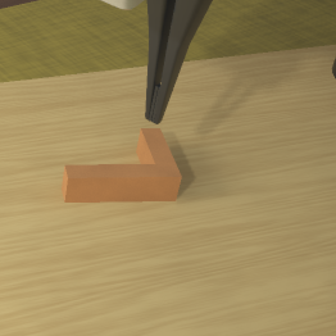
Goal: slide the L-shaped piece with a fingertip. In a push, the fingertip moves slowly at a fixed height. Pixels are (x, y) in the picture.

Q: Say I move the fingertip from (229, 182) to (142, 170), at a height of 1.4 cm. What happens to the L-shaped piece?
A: It slides along with almost no turn.
